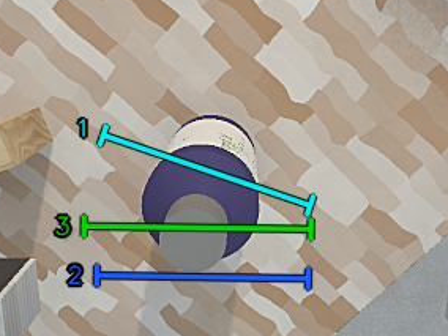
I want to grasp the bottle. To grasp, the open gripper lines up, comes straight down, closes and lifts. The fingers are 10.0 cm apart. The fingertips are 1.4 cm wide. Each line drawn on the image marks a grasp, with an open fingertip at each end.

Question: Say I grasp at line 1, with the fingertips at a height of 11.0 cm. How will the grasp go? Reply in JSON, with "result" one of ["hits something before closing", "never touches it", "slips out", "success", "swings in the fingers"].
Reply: {"result": "slips out"}
